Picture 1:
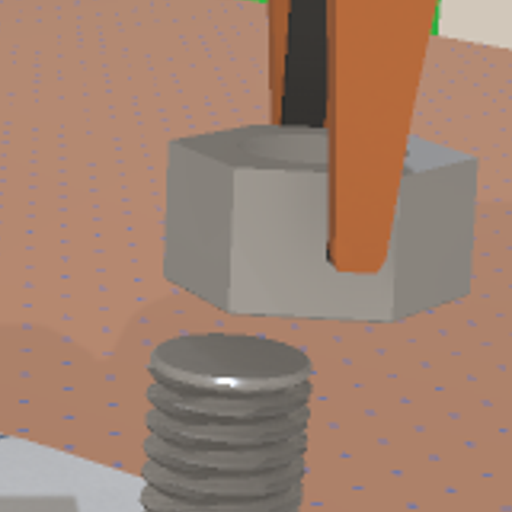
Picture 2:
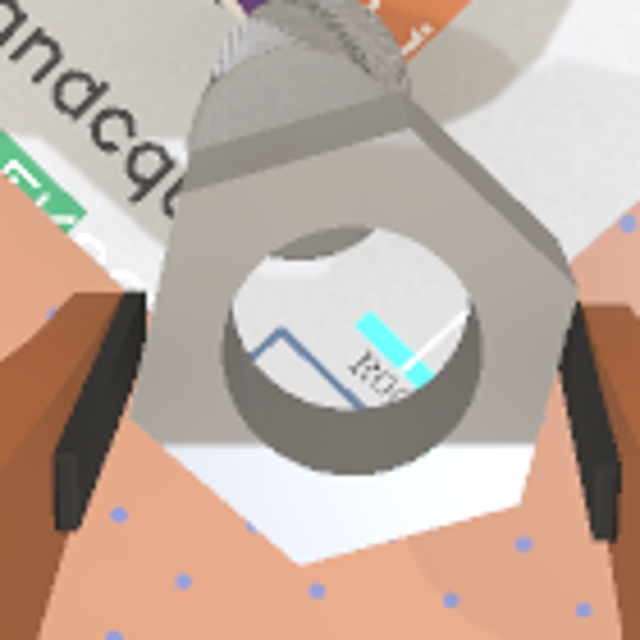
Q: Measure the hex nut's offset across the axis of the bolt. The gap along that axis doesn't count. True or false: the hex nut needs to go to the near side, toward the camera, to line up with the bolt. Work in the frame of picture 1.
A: True
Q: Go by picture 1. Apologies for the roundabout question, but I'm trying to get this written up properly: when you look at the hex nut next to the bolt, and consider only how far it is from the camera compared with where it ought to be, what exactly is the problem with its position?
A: It's too far from the camera
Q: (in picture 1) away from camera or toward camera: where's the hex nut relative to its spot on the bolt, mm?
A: away from camera, 5 mm
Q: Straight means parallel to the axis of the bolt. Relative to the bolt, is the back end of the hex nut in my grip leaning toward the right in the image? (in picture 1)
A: No
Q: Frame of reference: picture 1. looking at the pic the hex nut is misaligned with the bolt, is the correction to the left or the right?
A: to the left
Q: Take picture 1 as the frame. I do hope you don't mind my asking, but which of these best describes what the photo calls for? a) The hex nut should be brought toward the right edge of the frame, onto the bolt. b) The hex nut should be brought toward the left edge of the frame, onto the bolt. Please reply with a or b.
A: b
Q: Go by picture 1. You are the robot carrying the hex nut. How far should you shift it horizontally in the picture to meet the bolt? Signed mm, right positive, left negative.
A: -8 mm
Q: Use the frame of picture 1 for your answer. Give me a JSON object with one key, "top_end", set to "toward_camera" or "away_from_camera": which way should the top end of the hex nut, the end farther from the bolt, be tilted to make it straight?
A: {"top_end": "toward_camera"}
